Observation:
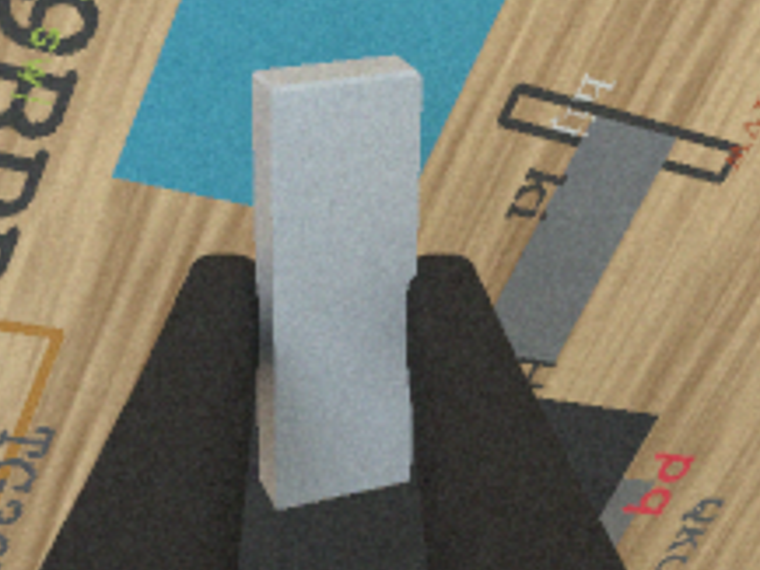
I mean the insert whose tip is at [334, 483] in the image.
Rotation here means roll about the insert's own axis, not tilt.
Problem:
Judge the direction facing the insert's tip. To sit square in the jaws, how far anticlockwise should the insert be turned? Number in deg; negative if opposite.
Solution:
20
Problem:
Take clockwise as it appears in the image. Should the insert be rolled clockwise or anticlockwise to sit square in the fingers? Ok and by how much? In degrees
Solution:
clockwise, 20°
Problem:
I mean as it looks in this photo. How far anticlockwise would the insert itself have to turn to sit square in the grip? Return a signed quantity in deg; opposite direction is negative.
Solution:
-20
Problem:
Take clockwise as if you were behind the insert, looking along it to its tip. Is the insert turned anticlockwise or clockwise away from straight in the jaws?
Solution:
anticlockwise
